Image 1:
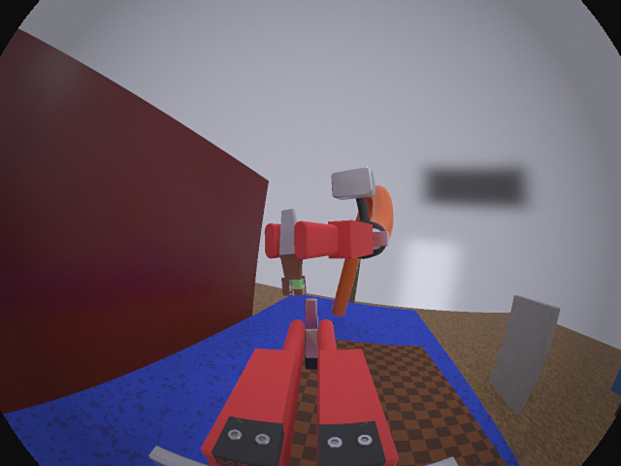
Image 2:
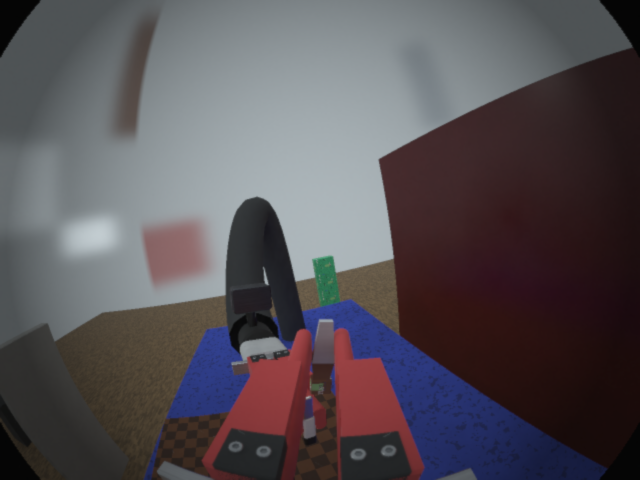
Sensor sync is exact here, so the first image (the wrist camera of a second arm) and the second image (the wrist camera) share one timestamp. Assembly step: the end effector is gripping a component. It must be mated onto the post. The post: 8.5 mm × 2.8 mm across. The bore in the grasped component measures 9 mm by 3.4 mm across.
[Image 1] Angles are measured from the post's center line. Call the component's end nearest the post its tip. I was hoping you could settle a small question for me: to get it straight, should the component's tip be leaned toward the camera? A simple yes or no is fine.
No
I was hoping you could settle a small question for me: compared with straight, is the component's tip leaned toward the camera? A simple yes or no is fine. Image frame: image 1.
Yes
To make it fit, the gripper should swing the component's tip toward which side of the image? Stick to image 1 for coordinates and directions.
Left
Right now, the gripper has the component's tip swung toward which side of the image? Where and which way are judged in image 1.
Right
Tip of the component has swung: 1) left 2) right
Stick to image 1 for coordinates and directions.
2
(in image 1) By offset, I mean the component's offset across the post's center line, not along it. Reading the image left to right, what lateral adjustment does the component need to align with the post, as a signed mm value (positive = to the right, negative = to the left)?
+10.6 mm
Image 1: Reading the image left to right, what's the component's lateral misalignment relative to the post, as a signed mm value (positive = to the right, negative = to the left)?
-10.6 mm
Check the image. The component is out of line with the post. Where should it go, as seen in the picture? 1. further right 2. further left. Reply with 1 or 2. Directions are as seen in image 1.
1
